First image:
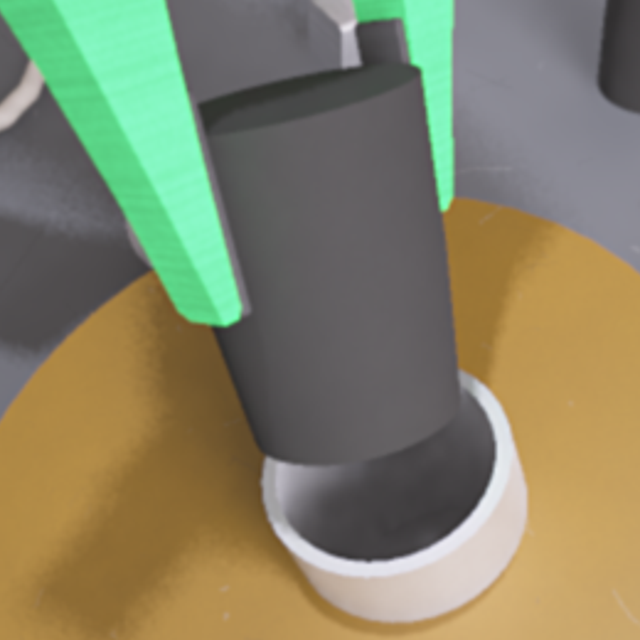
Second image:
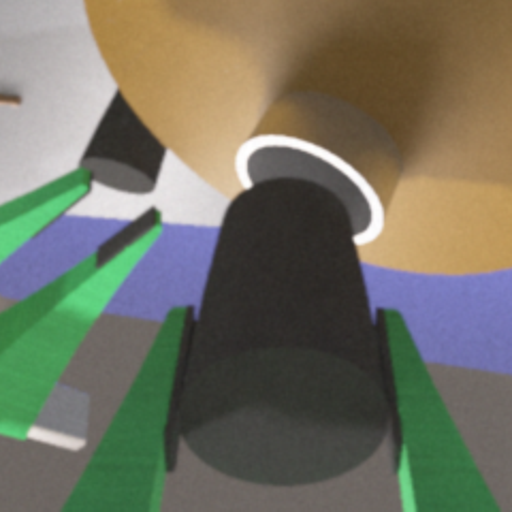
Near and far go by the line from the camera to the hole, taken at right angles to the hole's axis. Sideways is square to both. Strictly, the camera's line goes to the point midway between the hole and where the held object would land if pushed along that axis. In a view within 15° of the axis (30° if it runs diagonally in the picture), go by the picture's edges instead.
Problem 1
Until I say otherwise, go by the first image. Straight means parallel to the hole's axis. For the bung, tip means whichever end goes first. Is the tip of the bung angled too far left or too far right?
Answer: Too far left
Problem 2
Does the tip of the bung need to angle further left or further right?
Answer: Further right
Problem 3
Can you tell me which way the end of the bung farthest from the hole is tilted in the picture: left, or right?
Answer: Right
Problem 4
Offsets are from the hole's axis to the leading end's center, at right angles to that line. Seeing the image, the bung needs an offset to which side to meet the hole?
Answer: The right
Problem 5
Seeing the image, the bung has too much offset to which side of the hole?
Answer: The left
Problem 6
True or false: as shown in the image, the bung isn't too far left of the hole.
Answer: False
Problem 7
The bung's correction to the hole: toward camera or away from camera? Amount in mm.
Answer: Toward camera, 0.9 mm.
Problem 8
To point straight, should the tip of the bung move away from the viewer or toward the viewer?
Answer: away
